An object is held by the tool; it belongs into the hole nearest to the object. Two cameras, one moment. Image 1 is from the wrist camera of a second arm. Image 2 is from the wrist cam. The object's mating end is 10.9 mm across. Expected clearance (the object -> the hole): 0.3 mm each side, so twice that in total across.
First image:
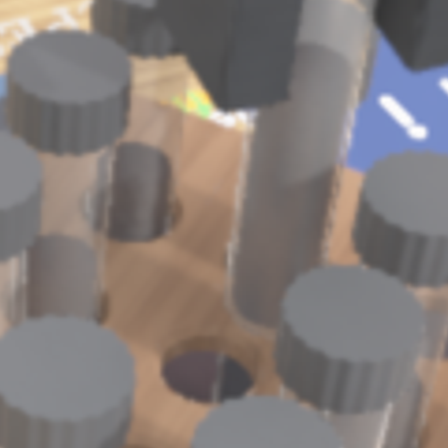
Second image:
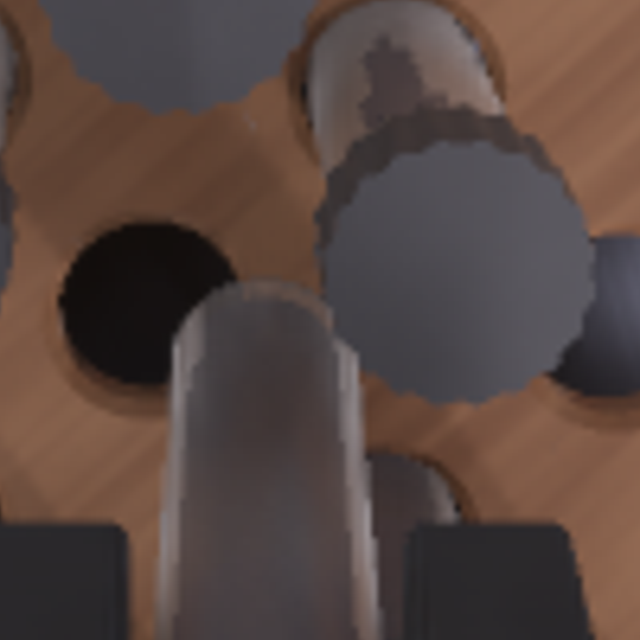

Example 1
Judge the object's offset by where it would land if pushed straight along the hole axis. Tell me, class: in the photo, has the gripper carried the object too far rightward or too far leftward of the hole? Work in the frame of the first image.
It has carried it too far rightward.
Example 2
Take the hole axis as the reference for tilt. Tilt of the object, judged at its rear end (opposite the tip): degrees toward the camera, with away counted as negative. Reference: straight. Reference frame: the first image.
4°
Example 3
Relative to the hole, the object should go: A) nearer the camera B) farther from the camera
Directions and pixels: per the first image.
A
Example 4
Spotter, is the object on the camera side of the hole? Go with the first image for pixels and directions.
No
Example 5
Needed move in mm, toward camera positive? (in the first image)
3 mm
